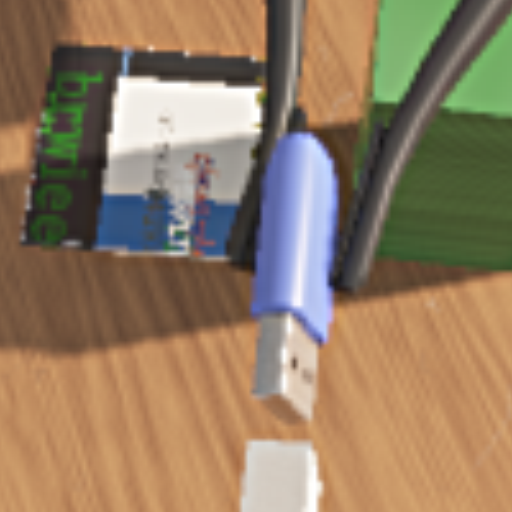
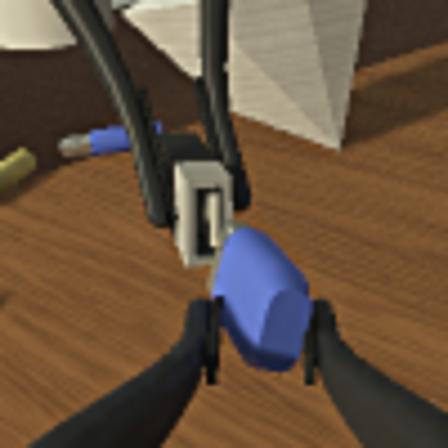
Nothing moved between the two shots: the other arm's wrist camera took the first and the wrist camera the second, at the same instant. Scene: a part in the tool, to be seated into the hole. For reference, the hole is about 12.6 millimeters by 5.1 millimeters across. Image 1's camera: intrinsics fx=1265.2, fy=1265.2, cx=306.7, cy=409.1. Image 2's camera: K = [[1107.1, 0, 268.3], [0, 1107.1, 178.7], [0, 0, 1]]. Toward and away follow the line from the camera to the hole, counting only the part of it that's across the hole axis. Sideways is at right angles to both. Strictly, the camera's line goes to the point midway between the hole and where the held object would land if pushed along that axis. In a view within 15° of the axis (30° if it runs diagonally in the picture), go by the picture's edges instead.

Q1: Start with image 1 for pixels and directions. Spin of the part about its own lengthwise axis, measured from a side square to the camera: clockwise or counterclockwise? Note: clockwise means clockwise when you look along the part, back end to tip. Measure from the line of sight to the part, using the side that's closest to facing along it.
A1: clockwise
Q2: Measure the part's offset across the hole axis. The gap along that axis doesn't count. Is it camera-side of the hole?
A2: No.
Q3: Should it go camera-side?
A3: Yes.
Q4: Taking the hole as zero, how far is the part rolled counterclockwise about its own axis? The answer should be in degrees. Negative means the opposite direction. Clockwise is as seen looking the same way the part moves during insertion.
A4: -16
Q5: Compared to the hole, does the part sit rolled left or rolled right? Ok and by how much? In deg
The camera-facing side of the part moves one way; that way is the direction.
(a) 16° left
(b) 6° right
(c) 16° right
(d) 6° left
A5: a
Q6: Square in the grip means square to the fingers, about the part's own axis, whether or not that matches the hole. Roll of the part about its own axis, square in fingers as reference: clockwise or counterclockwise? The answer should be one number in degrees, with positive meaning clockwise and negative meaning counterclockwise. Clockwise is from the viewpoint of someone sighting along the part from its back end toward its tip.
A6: 14
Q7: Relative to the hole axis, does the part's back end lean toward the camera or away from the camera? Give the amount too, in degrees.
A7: toward, 3°
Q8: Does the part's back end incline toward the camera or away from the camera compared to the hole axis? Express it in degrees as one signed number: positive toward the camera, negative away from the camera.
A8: 3
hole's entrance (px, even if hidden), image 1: (285, 463)
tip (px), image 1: (282, 410)
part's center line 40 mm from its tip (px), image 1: (305, 156)
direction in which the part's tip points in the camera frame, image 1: [-0.08, 0.94, -0.33]
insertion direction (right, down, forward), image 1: [-0.09, 0.92, -0.39]
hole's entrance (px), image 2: (209, 222)
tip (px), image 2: (227, 255)
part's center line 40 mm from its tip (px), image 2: (283, 331)
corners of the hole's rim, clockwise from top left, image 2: (193, 188), (223, 186), (224, 255), (195, 258)
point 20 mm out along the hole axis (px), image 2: (230, 258)
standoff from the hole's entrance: 9.0 mm
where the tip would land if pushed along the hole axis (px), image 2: (218, 239)
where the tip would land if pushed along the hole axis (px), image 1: (276, 471)
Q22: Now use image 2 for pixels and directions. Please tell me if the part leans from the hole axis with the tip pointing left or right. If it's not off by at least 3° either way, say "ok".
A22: ok
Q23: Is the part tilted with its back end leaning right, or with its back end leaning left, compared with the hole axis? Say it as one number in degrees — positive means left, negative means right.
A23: -2
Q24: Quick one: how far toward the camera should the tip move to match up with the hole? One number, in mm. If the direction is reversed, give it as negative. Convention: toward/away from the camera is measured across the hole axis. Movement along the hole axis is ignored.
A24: 3.5
